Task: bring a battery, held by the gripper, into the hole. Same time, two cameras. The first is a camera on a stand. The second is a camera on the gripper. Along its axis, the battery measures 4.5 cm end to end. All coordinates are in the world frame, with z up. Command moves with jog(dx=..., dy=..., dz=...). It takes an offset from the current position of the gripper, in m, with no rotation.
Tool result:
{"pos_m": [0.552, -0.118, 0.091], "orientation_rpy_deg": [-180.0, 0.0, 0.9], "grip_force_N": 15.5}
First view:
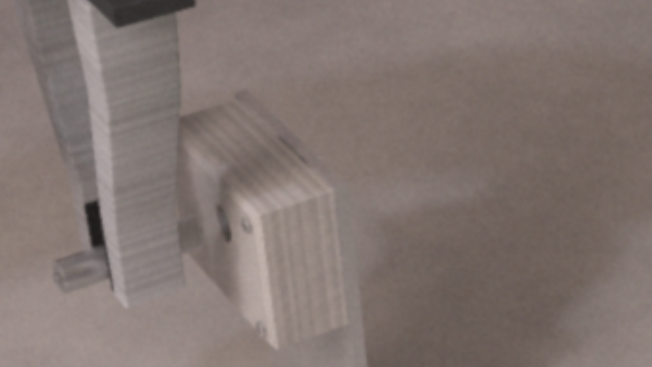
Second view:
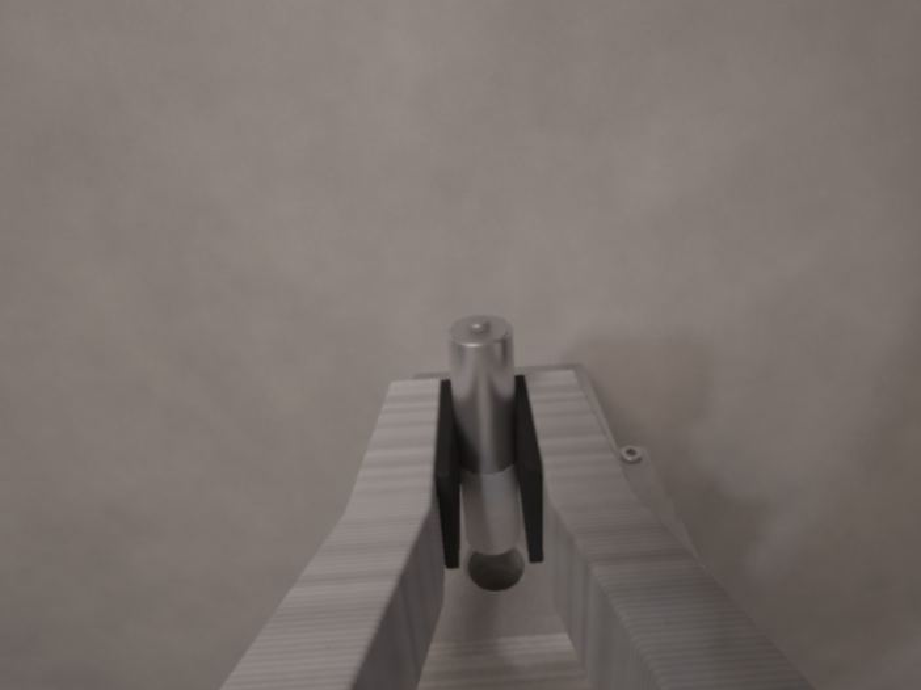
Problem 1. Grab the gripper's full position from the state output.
[0.552, -0.118, 0.091]
